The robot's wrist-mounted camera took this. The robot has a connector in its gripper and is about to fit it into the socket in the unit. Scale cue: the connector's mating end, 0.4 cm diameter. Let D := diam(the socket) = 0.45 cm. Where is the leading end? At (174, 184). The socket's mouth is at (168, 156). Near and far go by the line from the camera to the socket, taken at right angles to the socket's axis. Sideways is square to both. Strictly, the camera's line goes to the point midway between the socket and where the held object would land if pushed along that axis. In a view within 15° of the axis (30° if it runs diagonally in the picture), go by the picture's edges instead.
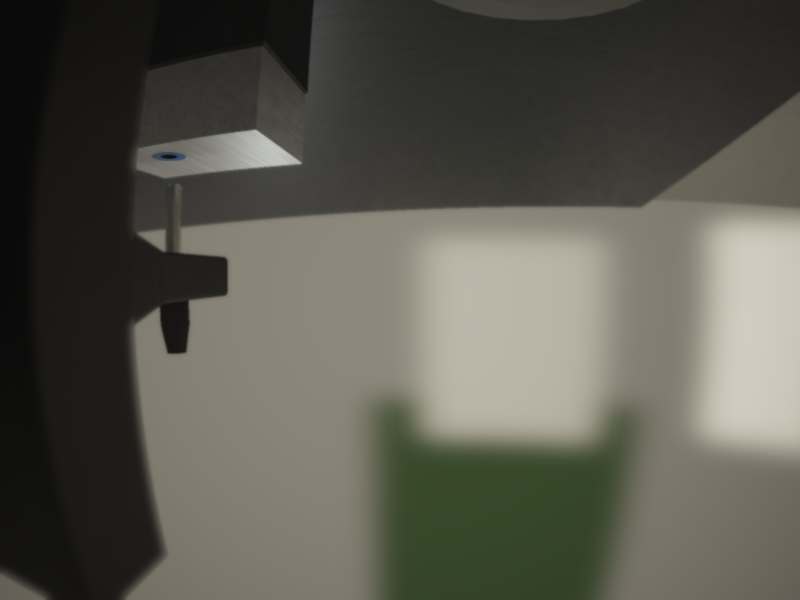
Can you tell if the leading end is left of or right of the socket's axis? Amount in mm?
Right, 1.9 mm
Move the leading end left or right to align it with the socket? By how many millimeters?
Left, 1.9 mm
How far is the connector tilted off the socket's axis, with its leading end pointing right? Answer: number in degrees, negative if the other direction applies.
-1
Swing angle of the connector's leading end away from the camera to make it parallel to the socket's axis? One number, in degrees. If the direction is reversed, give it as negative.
-4
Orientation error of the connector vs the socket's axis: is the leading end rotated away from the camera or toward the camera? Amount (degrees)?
Away, 4°
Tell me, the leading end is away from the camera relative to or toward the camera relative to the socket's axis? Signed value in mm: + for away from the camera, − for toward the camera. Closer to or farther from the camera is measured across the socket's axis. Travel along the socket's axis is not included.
+0.7
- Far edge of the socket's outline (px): (168, 158)
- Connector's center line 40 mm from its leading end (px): (176, 345)
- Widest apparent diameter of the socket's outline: 17 px
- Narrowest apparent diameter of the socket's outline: 4 px
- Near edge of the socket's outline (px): (168, 154)
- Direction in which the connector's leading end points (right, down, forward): [-0.05, -1.00, 0.00]
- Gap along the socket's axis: 7.1 mm
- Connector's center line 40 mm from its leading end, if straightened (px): (174, 344)
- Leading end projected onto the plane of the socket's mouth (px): (176, 157)
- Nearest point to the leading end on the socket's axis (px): (167, 184)
